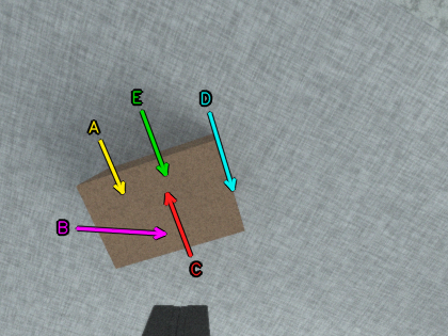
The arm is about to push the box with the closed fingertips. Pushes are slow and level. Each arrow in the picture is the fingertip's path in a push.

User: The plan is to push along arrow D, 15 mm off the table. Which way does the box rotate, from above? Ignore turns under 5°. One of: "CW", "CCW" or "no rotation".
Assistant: CW
